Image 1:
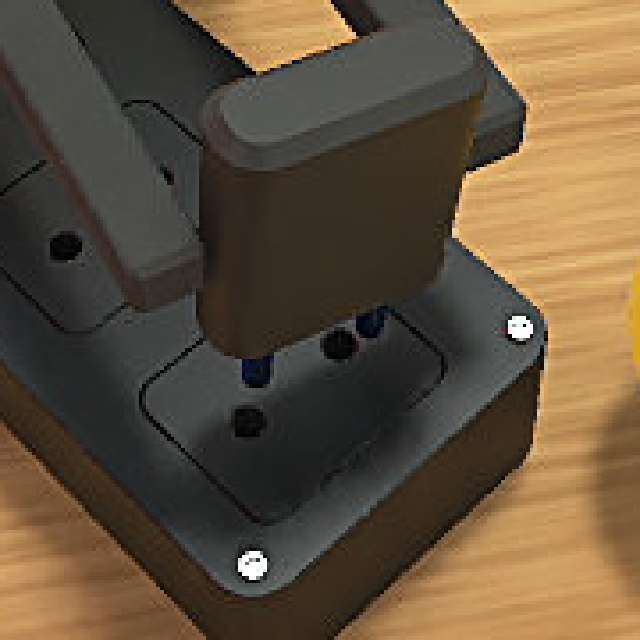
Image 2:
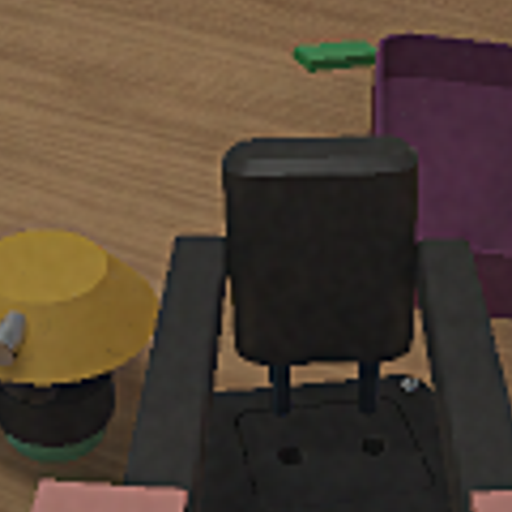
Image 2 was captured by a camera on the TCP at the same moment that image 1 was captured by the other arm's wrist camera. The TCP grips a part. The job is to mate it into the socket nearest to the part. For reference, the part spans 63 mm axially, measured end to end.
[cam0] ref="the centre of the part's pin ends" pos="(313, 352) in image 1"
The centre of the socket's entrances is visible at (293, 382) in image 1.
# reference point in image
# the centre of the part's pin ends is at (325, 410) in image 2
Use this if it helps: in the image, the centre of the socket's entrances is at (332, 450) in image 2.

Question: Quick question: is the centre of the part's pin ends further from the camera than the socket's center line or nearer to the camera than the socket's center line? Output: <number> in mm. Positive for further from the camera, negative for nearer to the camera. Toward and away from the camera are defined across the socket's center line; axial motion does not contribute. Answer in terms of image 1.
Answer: -0.9

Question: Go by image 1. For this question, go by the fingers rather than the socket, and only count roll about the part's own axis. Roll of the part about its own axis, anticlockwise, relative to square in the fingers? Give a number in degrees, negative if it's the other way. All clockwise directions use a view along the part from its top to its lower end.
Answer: 0

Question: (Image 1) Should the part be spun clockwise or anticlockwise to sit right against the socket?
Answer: anticlockwise

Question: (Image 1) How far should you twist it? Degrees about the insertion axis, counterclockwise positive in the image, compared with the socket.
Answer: +14

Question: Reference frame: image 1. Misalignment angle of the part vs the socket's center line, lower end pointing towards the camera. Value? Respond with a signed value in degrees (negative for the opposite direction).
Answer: +1

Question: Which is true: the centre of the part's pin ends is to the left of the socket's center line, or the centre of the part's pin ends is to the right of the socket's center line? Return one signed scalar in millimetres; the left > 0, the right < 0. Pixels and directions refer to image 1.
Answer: -3.4

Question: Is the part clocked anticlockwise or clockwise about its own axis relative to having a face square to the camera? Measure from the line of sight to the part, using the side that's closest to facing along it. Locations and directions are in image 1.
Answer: anticlockwise

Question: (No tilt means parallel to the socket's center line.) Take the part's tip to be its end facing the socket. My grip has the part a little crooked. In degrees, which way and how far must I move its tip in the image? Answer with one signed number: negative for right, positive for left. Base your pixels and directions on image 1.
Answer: -7°

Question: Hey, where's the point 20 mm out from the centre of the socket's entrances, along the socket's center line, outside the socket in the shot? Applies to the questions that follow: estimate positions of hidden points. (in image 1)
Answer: (286, 315)

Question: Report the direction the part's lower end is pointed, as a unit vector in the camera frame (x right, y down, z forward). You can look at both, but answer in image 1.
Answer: [-0.14, 0.58, 0.80]

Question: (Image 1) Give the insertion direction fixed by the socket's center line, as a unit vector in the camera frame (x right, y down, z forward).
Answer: [-0.03, 0.56, 0.83]

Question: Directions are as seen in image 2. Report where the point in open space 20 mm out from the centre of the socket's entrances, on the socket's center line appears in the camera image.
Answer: (342, 383)

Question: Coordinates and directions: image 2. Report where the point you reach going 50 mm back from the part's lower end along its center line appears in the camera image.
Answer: (320, 209)

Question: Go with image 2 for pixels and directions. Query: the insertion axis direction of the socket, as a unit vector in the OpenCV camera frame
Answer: [-0.09, 0.91, 0.40]

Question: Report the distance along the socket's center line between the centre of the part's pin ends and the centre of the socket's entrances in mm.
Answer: 10.1 mm

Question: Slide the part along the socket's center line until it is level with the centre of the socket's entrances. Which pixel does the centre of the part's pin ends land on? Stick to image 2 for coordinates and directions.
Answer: (320, 443)

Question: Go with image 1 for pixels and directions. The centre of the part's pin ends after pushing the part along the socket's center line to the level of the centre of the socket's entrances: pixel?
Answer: (316, 384)
